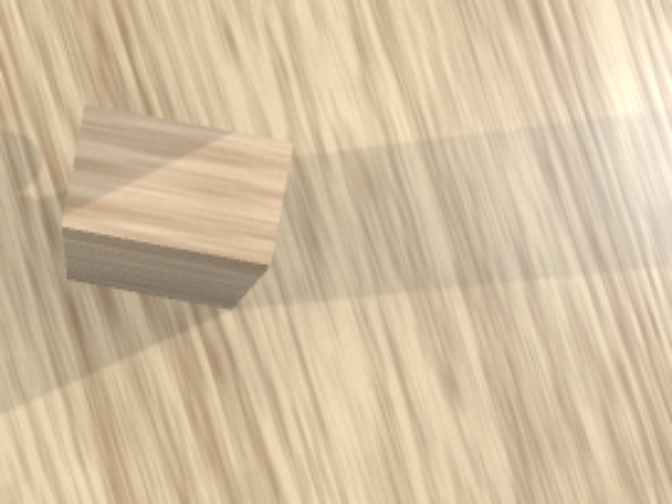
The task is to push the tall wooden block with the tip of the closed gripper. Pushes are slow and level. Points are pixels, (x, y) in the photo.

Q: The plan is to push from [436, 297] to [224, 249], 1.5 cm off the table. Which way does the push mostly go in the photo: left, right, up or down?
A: left

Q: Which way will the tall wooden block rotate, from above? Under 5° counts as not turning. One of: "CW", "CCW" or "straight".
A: straight
